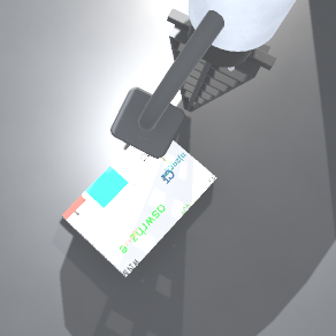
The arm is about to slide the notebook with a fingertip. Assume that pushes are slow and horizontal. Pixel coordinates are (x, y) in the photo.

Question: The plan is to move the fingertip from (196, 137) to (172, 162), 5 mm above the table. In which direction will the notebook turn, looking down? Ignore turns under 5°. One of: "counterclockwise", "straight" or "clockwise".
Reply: straight
